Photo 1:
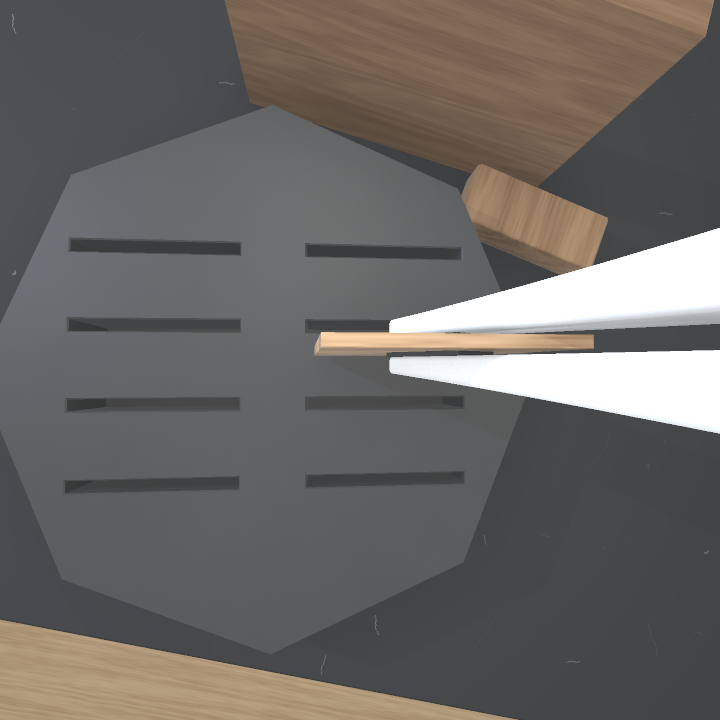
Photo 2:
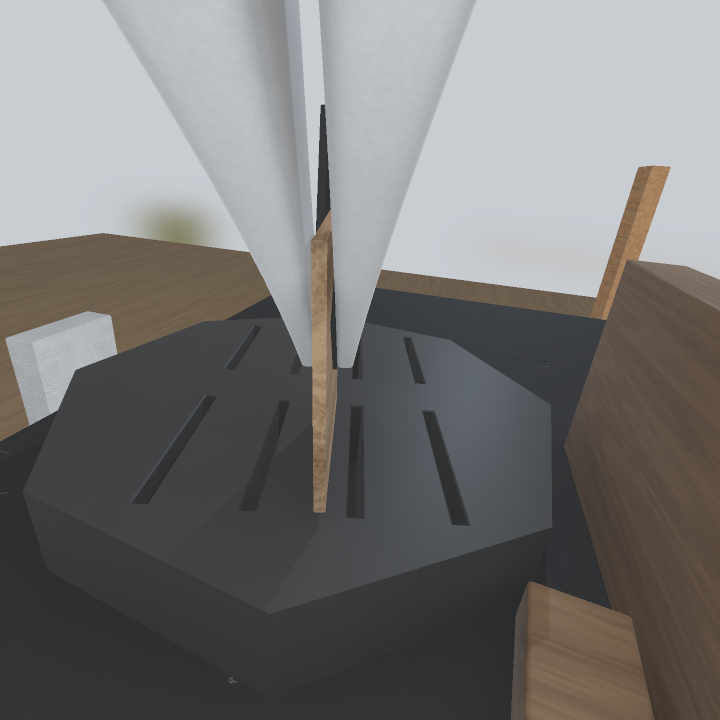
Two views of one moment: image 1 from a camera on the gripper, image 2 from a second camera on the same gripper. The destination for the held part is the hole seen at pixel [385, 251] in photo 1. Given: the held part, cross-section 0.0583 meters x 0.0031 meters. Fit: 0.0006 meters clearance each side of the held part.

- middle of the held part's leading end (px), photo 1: x=393, y=351
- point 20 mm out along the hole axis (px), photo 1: x=394, y=233
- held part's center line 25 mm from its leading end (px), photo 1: x=410, y=348
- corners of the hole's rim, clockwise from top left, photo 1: x=306, y=244, x=461, y=248, x=461, y=259, x=306, y=255
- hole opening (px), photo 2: x=441, y=456
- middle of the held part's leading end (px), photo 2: x=327, y=444
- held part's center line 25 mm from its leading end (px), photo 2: x=328, y=376
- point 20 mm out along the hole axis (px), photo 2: x=451, y=404
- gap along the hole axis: 3.0 mm
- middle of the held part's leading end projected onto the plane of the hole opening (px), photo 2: x=326, y=452
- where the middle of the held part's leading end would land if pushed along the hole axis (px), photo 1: x=392, y=351
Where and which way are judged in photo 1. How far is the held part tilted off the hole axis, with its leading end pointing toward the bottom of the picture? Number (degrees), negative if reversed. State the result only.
-2.3
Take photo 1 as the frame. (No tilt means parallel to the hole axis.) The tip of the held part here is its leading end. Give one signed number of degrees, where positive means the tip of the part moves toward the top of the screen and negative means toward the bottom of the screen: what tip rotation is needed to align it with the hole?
-2.3
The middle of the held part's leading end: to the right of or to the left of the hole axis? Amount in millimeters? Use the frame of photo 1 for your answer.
2.5 mm right
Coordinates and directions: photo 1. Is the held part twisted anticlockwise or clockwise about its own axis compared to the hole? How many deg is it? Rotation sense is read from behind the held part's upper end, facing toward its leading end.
0.0 degrees
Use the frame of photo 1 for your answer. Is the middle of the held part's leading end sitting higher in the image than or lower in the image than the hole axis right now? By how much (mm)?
38.0 mm lower
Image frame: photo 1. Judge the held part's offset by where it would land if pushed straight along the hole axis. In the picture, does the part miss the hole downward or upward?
It misses downward in the picture.
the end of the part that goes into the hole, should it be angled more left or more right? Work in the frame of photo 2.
left
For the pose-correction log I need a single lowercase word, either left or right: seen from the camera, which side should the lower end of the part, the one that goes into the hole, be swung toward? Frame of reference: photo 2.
left
